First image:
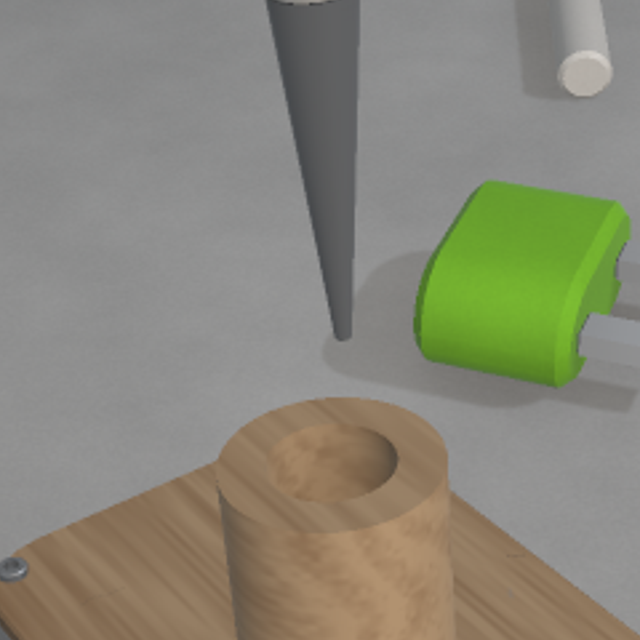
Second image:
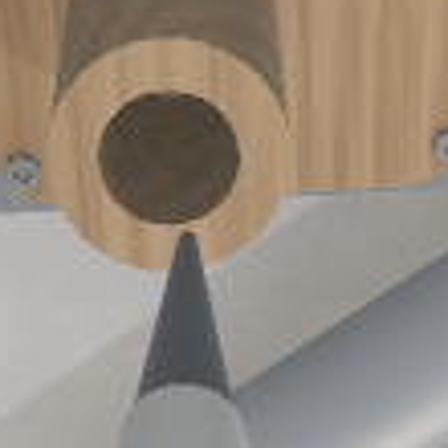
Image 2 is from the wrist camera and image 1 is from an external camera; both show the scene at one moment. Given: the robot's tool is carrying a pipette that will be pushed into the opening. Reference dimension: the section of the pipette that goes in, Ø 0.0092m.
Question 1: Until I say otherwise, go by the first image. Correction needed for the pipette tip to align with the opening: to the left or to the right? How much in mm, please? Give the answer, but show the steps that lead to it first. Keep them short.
Tip at (343, 336), opening at (330, 462)
Gap along the axis ≈ 16.6 mm
Pushed straight in, it lands at (353, 463)
Its miss has a component of 22.5 px to the right
Scale that way ≈ 9.05 px/mm
Offset = 22.5 / 9.05 = 2.5 mm
So: 2.5 mm left
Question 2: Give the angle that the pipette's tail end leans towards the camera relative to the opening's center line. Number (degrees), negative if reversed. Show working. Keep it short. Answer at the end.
If it were straight, the pipette would be seen about 58° from end-on
It's seen about 58° from end-on
Its tail end leans 58 - 58 = 0°
So: 0
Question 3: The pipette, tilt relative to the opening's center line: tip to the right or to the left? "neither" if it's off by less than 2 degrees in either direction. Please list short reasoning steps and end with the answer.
Tip at (343, 336)
30 mm back along its center line: (320, 75)
If it were straight, that would be at (322, 74)
The difference has a component of 2.4 px to the left
At about 10.34 px/mm, that's 2.4 / 10.34 = 0.2 mm
Its tail end leans asin(0.2 / 30) = 0° that way
So: neither
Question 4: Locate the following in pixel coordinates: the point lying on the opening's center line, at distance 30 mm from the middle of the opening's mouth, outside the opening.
(309, 224)
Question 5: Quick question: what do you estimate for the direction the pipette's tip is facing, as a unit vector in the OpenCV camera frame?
[0.12, 0.82, 0.56]
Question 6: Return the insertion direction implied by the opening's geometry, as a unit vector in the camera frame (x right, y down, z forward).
[0.12, 0.82, 0.56]
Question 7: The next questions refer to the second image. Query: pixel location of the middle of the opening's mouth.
(168, 158)
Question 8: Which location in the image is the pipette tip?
(187, 238)
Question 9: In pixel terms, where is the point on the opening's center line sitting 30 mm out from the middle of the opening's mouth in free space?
(166, 281)
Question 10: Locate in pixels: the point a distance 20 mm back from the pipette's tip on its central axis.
(185, 330)
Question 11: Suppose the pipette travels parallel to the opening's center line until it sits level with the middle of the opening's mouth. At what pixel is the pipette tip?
(187, 173)
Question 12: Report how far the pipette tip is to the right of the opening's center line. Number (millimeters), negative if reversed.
2.0
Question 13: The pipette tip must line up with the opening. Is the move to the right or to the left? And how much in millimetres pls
2.0 mm left
